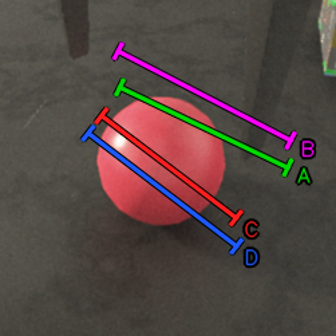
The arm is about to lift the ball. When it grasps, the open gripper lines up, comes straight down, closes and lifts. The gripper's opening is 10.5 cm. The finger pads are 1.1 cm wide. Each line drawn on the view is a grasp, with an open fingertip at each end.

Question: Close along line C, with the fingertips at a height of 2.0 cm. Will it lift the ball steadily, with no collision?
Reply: Yes.
